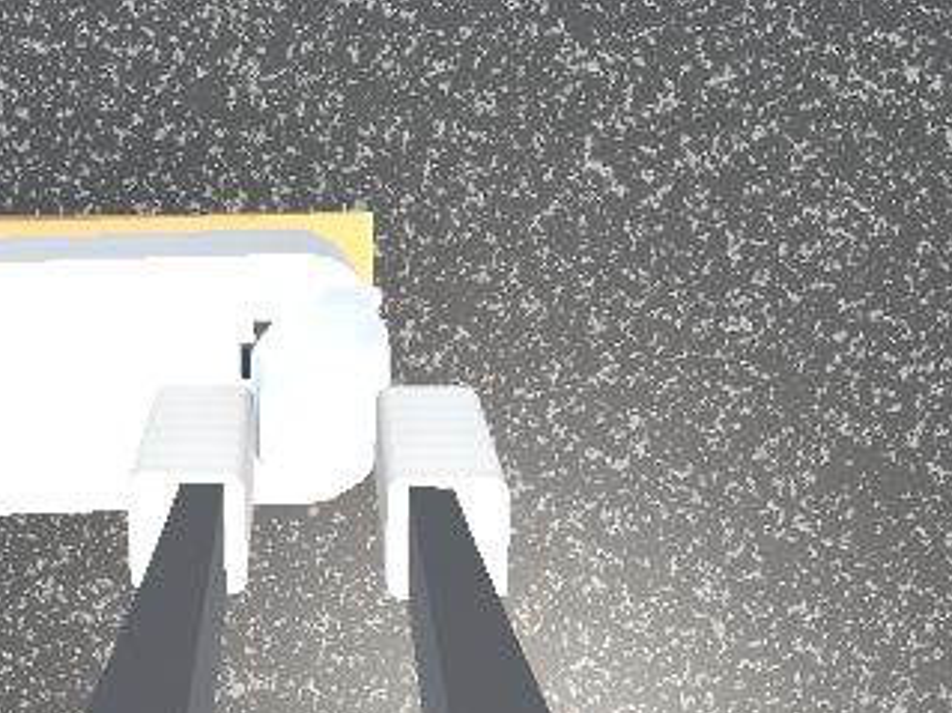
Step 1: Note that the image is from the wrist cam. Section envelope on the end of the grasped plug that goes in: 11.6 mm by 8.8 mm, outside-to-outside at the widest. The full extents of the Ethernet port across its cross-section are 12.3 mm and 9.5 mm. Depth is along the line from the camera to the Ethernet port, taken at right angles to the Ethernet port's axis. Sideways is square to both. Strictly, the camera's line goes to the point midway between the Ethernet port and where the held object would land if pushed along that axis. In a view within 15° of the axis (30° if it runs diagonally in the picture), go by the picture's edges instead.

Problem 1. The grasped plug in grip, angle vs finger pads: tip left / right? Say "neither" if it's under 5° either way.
right
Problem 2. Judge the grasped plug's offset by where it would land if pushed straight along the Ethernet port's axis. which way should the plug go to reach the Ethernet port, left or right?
left
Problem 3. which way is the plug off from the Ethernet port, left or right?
right
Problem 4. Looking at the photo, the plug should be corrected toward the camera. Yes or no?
No
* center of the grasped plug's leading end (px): (355, 330)
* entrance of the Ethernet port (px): (278, 359)
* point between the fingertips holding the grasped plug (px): (314, 436)
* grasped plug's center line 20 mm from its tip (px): (323, 386)
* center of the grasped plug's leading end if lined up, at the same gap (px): (295, 428)
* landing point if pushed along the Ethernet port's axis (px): (327, 278)
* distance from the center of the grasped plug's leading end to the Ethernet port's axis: 15 mm
